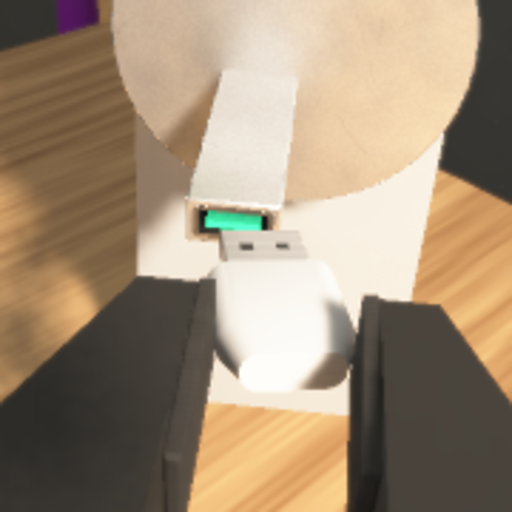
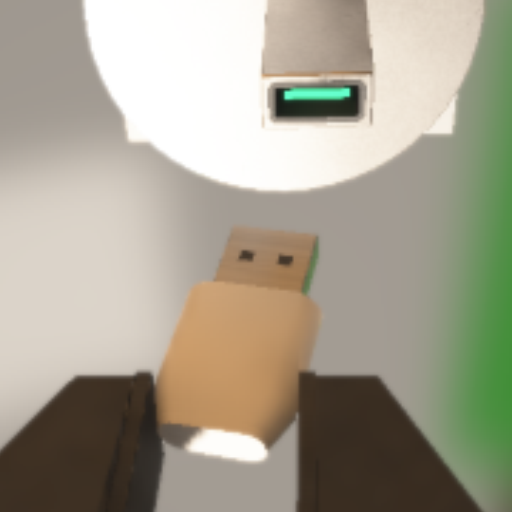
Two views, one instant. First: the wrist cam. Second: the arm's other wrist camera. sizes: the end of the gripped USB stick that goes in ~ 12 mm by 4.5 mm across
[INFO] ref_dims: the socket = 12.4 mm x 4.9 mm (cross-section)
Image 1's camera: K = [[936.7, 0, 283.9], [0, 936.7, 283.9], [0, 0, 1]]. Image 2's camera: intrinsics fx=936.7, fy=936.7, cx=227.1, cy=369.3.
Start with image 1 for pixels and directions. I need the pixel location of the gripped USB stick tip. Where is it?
[258, 242]
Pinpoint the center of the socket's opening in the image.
[232, 224]
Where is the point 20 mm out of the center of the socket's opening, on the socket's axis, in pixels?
[219, 294]
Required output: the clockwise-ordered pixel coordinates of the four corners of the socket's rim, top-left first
[197, 209], [269, 216], [267, 239], [197, 232]
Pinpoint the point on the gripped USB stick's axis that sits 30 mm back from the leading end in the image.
[289, 352]
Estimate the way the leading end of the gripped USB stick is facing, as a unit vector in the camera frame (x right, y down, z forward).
[-0.15, -0.49, 0.86]
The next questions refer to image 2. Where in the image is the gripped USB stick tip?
[276, 240]
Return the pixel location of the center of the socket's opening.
[316, 102]
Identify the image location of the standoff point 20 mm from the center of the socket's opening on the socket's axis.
[317, 177]
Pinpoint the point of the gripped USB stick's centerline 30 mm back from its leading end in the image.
[220, 413]
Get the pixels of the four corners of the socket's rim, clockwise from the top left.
[273, 87], [360, 85], [359, 116], [274, 118]
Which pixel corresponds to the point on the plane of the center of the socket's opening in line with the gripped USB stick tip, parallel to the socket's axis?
[279, 164]
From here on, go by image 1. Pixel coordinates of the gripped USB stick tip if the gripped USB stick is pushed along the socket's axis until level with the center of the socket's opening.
[268, 176]
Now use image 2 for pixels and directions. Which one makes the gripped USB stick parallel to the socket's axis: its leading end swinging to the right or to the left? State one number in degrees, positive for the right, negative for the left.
-11
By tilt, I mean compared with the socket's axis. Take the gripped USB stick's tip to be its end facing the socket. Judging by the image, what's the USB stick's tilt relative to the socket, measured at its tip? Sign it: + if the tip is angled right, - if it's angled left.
11°
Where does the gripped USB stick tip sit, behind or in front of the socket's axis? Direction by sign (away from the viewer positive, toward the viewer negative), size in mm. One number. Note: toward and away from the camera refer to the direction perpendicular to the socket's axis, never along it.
10.5
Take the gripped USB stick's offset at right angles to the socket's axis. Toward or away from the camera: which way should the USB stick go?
Toward the camera
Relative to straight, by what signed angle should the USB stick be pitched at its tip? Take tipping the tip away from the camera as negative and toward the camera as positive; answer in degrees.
-9°
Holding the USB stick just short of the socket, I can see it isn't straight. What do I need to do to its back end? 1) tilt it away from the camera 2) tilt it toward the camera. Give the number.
2
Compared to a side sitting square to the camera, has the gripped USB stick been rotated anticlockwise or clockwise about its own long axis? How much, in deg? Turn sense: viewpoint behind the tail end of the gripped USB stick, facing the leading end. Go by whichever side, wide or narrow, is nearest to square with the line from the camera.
anticlockwise, 15°
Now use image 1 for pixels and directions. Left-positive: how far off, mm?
-4.7 mm
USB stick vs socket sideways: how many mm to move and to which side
4.7 mm, left
